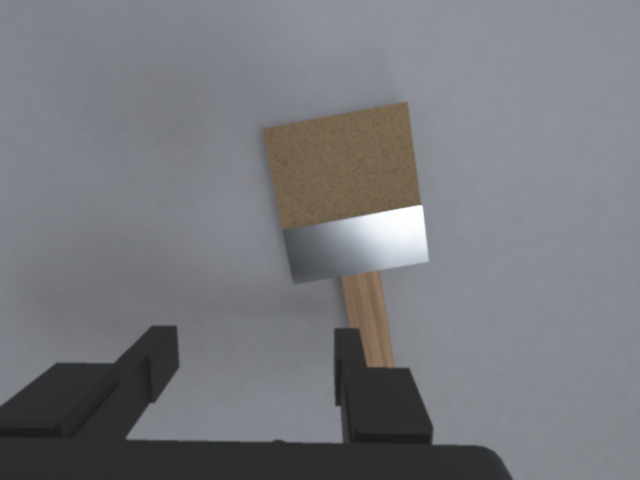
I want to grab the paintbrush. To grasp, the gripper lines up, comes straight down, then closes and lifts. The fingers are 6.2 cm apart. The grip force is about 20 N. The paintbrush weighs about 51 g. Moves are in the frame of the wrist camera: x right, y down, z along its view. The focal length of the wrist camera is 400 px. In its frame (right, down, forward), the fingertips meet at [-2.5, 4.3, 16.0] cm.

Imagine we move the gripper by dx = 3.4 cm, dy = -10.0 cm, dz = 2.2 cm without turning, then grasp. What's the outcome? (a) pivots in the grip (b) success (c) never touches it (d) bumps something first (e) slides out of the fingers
d

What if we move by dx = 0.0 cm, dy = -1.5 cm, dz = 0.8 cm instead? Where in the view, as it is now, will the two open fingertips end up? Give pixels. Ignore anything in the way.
[185, 305] and [333, 307]
